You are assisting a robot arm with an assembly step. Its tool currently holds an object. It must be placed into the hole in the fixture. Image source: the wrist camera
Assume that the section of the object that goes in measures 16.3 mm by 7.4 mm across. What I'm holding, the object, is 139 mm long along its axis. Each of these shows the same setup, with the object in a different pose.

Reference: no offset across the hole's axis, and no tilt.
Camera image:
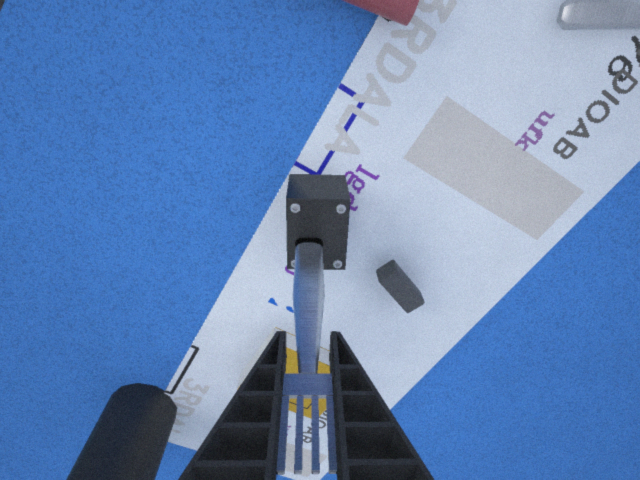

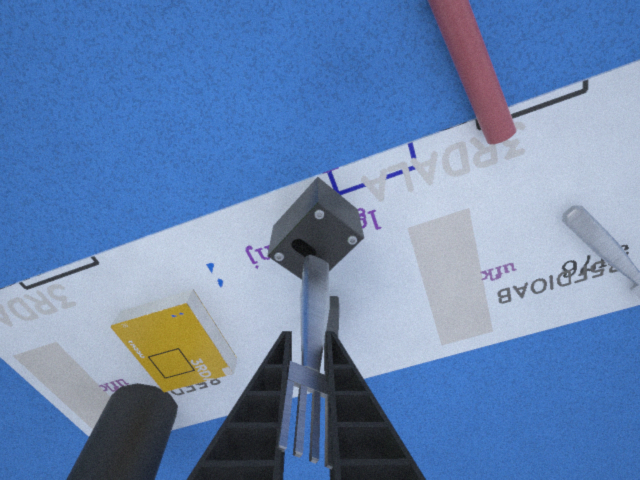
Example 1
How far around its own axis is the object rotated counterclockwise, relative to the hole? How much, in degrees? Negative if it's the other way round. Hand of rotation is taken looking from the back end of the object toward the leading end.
14.2
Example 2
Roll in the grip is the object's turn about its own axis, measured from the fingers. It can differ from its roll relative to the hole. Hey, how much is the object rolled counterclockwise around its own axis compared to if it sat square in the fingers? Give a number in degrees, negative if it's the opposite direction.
-25.2
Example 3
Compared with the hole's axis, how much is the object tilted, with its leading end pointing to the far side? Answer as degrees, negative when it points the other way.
7.5
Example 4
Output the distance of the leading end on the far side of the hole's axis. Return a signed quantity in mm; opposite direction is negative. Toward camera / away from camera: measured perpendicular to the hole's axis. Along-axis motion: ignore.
6.7
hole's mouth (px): [303, 248]
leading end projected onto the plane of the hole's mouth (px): [316, 258]
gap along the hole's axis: 3.1 mm

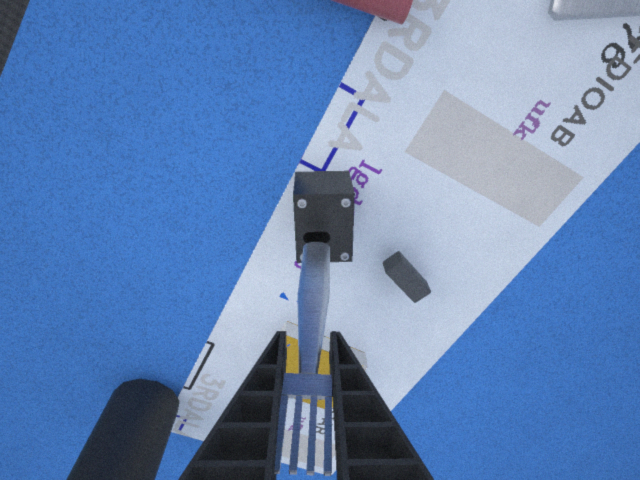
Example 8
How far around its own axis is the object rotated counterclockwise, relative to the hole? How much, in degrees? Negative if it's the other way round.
-2.4
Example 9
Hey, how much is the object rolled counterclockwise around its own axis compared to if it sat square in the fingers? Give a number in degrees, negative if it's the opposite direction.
0.0
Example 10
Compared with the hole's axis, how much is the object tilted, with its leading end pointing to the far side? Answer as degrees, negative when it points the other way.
-0.2
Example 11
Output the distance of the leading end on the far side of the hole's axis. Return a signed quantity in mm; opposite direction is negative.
-2.0
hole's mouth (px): [316, 237]
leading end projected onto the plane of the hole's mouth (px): [316, 235]
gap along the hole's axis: 13.2 mm

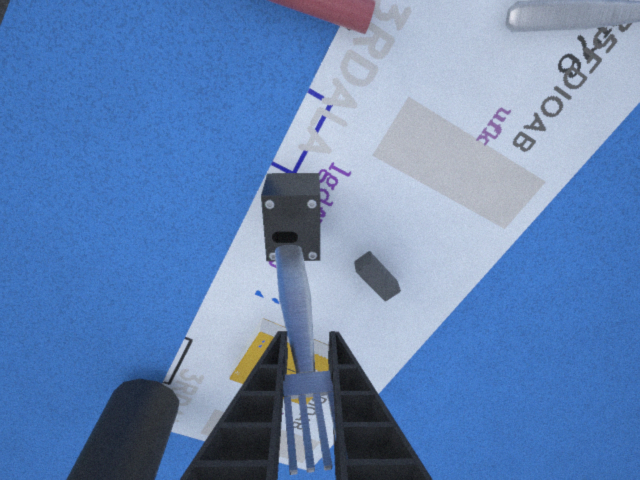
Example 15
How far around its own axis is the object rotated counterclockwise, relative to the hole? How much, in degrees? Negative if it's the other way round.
-1.8
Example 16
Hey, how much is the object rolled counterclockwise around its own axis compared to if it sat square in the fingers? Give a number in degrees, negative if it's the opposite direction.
0.1
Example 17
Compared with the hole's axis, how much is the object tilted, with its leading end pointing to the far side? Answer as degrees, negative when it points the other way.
1.8
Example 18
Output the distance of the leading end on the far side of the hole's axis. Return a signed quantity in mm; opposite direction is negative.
-5.6
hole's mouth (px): [285, 237]
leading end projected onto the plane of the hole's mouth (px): [289, 230]
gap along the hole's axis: 23.3 mm

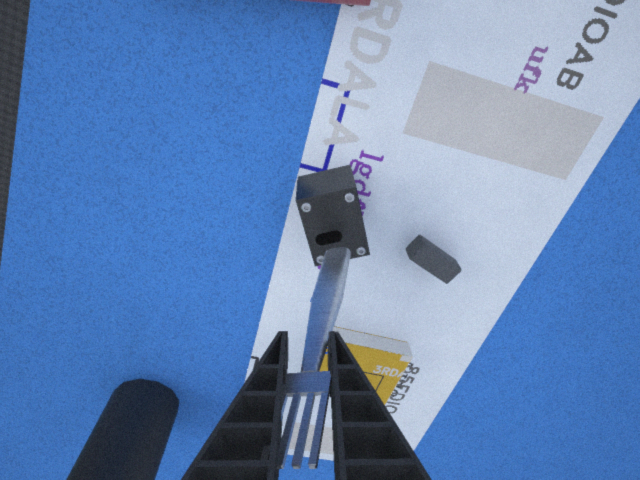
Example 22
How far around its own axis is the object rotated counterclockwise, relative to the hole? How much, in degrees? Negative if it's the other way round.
-0.2
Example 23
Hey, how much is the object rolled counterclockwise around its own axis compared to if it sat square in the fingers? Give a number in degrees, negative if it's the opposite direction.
14.6
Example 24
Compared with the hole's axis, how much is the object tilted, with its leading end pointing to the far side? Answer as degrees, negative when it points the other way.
3.0
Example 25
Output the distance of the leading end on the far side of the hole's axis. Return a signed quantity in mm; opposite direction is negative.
2.9
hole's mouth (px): [328, 238]
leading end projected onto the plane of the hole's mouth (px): [337, 241]
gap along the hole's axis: 12.2 mm

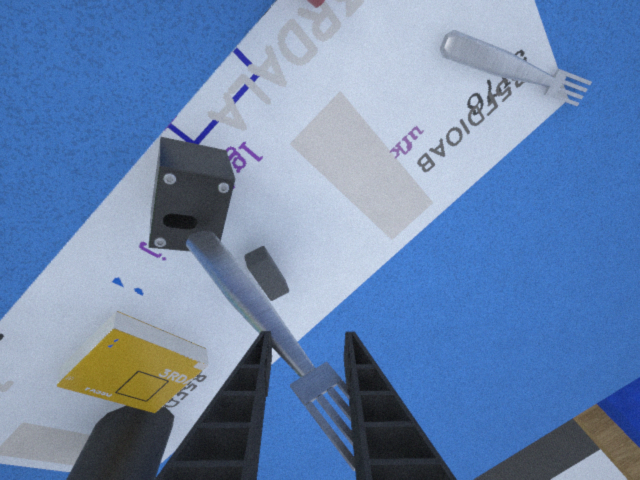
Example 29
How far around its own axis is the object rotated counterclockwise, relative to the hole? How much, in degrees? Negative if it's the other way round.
13.6
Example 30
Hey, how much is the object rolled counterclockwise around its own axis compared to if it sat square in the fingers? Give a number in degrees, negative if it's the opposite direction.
-8.0
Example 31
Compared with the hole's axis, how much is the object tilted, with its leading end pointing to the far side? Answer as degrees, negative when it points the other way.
-5.4
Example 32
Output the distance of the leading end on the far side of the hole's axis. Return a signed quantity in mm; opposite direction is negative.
5.0
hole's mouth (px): [180, 221]
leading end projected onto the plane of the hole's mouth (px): [196, 228]
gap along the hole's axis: 7.3 mm

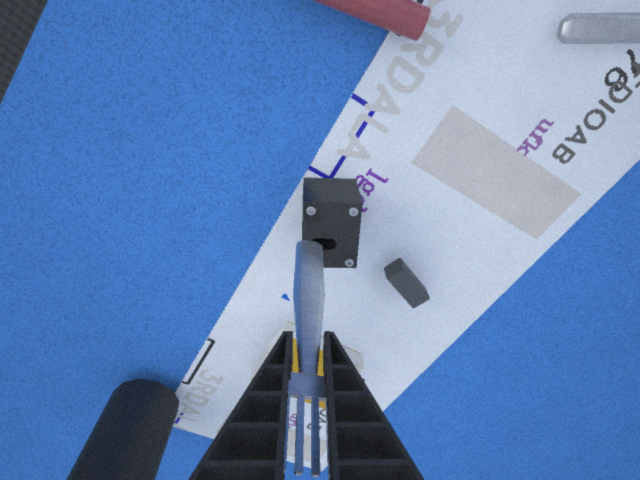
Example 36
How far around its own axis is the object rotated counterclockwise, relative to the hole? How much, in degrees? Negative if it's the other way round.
-11.2
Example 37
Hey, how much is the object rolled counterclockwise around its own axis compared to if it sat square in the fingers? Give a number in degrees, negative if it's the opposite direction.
-11.2
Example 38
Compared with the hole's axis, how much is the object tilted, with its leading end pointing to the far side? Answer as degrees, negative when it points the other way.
0.0
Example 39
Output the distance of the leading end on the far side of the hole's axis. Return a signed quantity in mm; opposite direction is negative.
-10.2
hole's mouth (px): [323, 244]
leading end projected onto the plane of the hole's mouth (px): [309, 230]
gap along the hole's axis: 16.5 mm

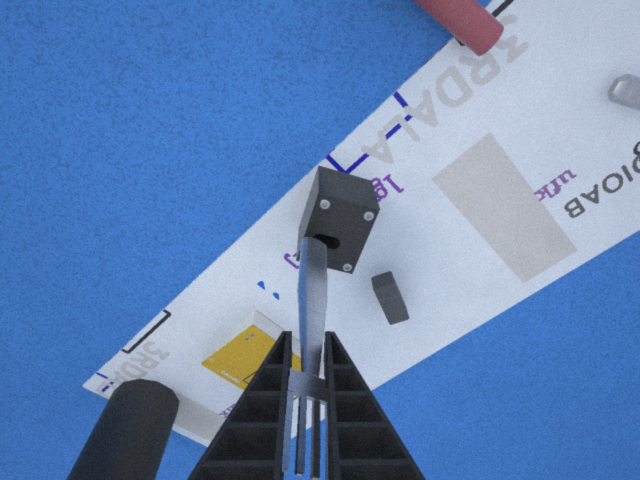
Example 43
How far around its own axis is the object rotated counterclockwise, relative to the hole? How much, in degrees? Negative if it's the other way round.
-10.1
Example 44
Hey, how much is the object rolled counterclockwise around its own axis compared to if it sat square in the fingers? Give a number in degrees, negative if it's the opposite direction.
-25.2
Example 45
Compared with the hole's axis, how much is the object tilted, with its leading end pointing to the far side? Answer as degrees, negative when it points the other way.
0.7
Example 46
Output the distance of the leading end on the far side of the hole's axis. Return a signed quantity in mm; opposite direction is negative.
-0.3
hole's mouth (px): [326, 241]
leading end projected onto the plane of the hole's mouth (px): [314, 241]
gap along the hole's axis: 0.4 mm
